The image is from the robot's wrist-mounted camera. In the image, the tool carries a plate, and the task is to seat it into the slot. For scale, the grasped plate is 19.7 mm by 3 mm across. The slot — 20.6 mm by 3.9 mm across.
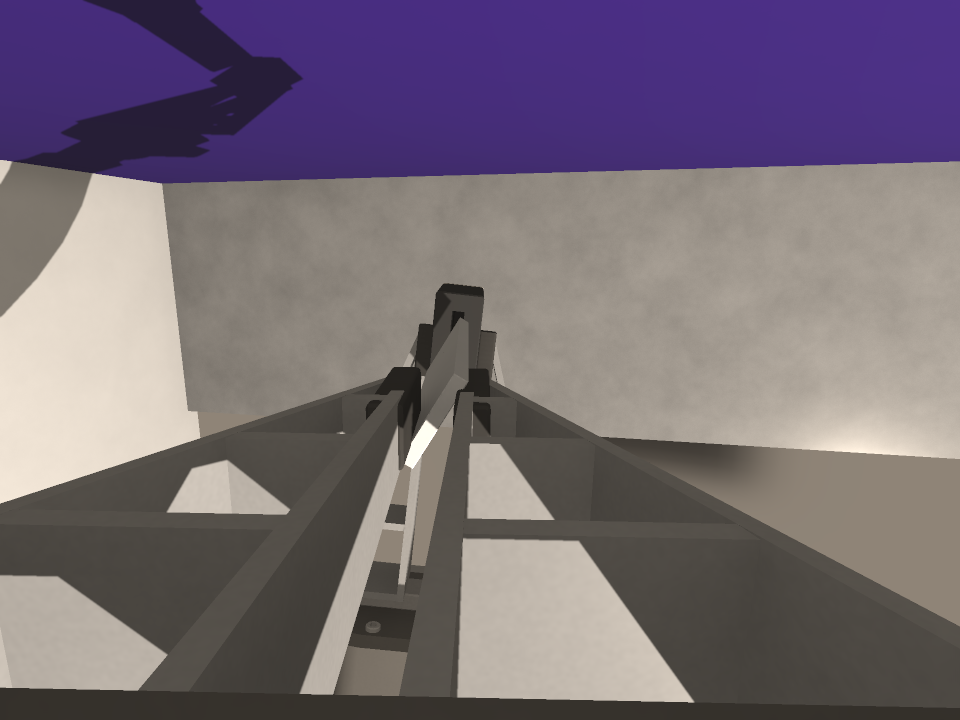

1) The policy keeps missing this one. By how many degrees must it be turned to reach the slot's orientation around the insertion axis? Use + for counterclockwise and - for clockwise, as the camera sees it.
25°

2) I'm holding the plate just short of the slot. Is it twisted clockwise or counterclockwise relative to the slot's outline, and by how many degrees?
Clockwise, 25 degrees.

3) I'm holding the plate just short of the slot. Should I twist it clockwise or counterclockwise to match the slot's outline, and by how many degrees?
Counterclockwise, 25 degrees.

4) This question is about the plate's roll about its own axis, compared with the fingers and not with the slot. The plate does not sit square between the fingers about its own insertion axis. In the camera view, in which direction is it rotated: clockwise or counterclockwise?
Clockwise

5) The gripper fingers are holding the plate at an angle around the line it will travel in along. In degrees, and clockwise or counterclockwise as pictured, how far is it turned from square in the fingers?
31 degrees, clockwise

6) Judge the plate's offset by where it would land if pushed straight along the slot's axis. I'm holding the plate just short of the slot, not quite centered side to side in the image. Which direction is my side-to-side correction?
Rightward.
